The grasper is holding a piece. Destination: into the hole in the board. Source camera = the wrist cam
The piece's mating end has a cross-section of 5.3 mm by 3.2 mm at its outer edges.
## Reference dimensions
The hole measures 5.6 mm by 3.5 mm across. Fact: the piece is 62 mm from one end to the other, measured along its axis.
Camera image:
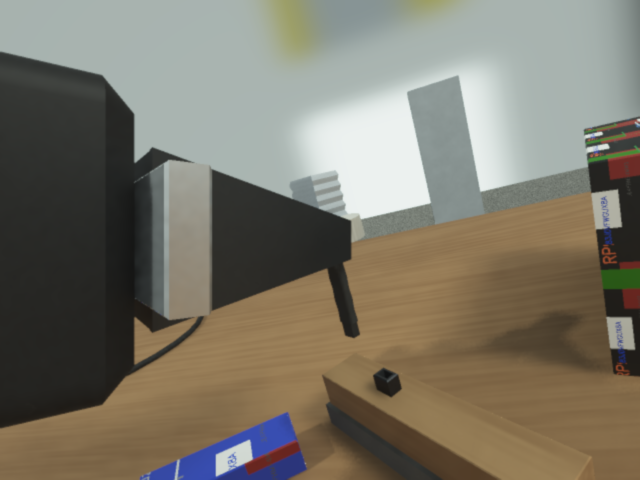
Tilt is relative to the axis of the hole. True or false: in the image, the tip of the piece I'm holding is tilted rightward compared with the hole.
False

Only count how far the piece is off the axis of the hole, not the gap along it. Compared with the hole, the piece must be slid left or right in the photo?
Right

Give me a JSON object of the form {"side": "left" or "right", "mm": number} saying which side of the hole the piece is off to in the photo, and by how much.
{"side": "left", "mm": 8}

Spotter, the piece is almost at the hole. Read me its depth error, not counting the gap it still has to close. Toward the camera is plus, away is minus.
-3 mm

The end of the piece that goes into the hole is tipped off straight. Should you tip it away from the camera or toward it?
away

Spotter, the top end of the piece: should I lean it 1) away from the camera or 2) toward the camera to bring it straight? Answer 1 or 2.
2

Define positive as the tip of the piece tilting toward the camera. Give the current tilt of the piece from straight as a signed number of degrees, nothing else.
4
